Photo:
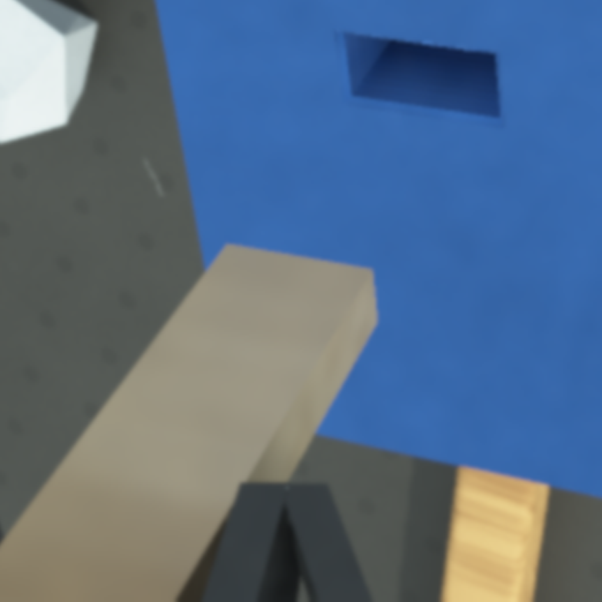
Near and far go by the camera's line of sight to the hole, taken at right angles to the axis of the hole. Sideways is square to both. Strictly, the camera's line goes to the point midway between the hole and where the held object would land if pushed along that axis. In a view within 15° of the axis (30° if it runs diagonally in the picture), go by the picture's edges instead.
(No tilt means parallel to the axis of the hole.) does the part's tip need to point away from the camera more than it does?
no
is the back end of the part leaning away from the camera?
no
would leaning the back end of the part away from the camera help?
yes
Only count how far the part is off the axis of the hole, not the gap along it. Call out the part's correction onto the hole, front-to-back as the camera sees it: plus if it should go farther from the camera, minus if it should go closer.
-5 mm
